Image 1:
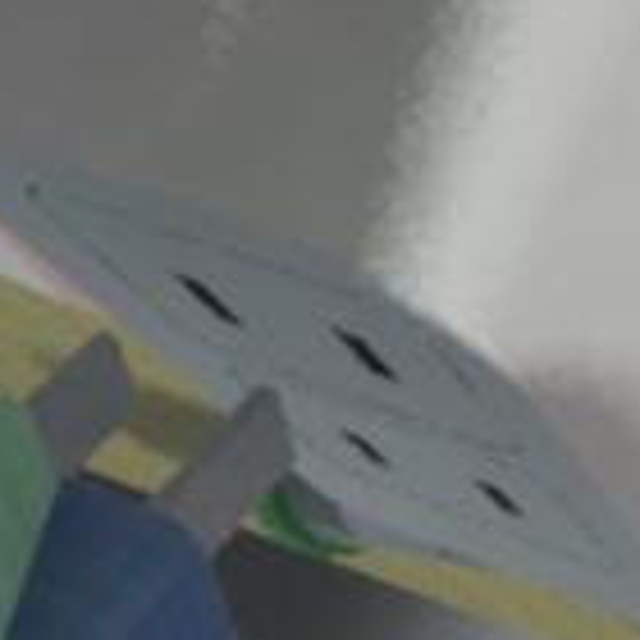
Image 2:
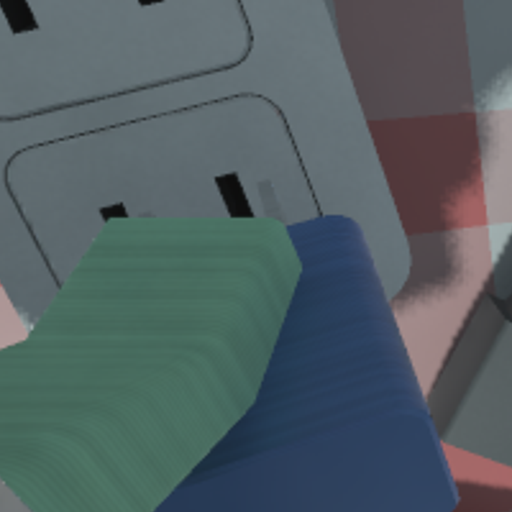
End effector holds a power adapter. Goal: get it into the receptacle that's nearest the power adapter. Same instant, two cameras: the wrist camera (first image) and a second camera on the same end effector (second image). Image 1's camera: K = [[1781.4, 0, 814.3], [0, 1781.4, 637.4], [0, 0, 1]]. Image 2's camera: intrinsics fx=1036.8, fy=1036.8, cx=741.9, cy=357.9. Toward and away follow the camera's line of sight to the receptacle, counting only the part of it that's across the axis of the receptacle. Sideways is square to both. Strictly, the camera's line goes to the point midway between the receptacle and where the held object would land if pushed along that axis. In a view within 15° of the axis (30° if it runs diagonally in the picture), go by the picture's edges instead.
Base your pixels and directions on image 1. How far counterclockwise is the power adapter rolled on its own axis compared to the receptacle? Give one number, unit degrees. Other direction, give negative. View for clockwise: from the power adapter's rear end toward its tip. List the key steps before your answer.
Across its tip, its midline runs from (115, 362) to (290, 422)
Matched to the receptacle, that would run from (115, 362) to (290, 422)
So it's rolled about 0°
Final answer: 0
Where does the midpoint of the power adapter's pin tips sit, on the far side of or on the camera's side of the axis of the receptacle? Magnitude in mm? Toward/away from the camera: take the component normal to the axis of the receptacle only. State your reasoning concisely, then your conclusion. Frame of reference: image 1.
Image 1: tip at (201, 392), receptacle at (286, 327)
Image 2: tip at (214, 215), receptacle at (181, 219)
Let g be the gap along the axis, d the offset away from image 1's camera, and s the offset to the right in image 1
s ≈ -2.9 mm
In image 1 it looks 6.5 mm out along the axis: 0.97 g + 0.22 d = 6.5
In image 2 it looks -1.0 mm out along the axis: 0.24 g - 0.96 d - 0.12 s = -1.0
Solving: g = 6.0 mm, d = 2.9 mm
Final answer: far side, 2.9 mm
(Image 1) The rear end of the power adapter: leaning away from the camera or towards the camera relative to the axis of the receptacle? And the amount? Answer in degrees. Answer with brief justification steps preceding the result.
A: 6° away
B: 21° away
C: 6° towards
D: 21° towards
If it were straight, the power adapter would be seen about 80° from end-on
It's seen about 59° from end-on
Its rear end leans 80 - 59 = 21° towards the camera, so its tip points away from the camera
Final answer: D
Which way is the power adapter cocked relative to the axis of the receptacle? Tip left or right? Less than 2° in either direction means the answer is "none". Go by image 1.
right
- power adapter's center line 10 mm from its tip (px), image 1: (107, 489)
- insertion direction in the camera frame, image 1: [0.39, -0.90, 0.20]
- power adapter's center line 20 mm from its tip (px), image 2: (243, 334)
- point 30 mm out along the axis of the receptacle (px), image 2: (173, 294)
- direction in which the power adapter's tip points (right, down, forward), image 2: [-0.44, -0.70, 0.56]
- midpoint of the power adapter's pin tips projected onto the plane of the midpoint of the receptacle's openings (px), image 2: (214, 203)
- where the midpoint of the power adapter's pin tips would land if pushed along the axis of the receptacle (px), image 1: (242, 315)
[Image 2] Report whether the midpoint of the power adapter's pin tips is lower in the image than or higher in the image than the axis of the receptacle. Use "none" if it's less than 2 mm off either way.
none
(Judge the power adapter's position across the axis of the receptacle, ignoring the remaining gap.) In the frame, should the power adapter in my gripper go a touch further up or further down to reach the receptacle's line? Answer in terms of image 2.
down
